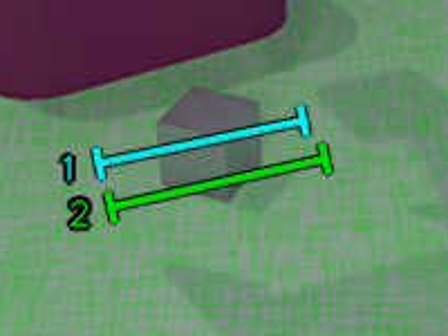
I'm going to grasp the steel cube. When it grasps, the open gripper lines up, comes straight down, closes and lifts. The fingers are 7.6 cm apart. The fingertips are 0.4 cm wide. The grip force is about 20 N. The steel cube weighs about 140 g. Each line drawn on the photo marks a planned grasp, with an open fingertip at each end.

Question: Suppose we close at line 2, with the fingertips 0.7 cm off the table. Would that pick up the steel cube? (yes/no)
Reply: no
